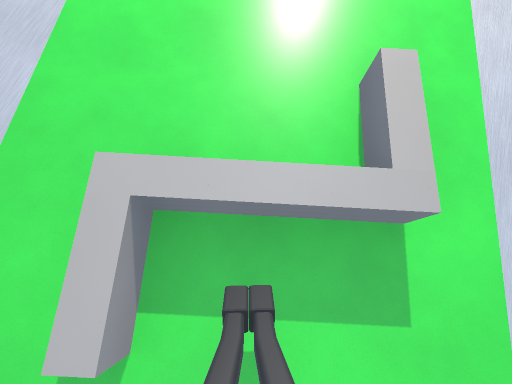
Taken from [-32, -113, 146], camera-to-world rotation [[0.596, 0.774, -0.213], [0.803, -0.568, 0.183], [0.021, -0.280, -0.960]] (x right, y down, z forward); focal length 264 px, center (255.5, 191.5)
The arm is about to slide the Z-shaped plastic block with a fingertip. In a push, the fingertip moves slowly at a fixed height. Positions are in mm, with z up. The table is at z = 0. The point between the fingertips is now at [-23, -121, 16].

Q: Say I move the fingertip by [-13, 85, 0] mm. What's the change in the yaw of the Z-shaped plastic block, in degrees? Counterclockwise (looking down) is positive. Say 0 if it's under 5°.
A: 12
